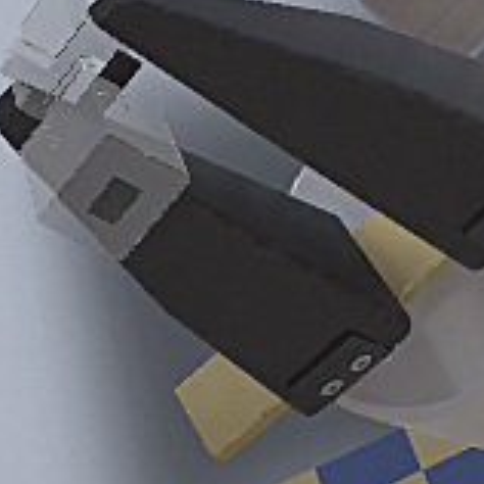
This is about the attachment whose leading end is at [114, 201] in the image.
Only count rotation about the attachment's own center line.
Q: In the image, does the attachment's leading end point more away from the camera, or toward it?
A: toward
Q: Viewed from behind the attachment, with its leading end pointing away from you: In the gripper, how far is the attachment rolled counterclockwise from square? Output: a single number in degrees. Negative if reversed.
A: -8
